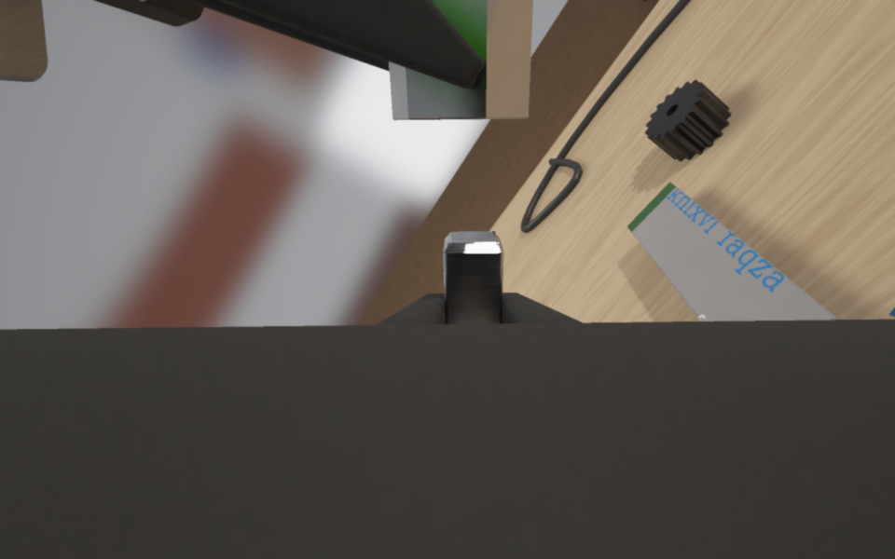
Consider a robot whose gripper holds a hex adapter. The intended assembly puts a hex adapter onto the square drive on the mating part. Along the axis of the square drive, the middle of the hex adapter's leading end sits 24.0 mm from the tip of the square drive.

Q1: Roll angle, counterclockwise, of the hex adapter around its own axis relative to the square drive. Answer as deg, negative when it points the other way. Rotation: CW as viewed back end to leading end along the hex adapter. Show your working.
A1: Across its leading end, its midline runs from (396, 120) to (523, 118)
Matched to the square drive, that would run from (394, 120) to (523, 119)
So it's rolled about 10° clockwise
Answer: -10
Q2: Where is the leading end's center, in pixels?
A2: (458, 119)
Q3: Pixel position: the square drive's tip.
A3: (472, 236)
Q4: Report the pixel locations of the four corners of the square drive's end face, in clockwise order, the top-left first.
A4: (449, 231), (495, 230), (498, 243), (448, 243)
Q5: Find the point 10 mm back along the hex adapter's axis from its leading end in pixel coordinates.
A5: (457, 64)
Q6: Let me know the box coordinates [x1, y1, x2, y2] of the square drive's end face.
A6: [448, 230, 498, 243]
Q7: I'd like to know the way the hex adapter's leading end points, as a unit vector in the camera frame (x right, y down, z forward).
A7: [0.01, 0.93, 0.36]
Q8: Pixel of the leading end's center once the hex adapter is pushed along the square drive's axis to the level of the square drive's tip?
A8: (460, 235)
